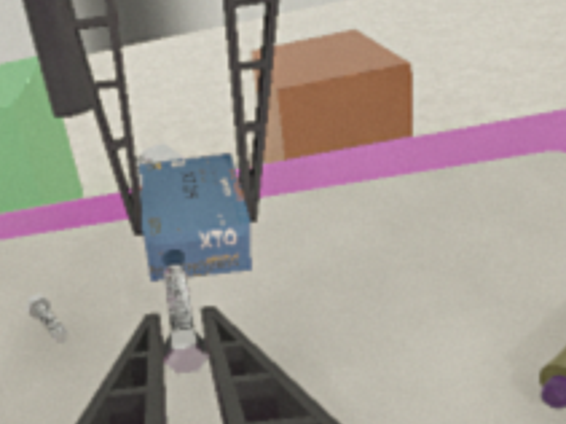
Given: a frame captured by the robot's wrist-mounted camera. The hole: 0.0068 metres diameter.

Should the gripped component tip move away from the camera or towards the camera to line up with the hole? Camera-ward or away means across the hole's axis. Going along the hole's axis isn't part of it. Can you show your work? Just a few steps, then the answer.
Tip at (175, 273), hole at (173, 258)
Gap along the axis ≈ 12.2 mm
Pushed straight in, it lands at (172, 243)
Its miss has a component of 14.6 px towards the camera
Scale that way ≈ 2.66 px/mm
Offset = 14.6 / 2.66 = 5.5 mm
=> Away
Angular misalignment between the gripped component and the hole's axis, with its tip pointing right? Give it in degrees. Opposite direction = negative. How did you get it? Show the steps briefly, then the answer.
Tip at (175, 273)
30 mm back along its center line: (185, 357)
If it were straight, that would be at (184, 361)
The difference has a component of 2.0 px right
At about 4.38 px/mm, that's 2.0 / 4.38 = 0.5 mm
Its tail end leans asin(0.5 / 30) = 1° that way, so its tip points left
=> -1
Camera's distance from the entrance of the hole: 18.1 cm
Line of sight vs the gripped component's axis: 40 degrees
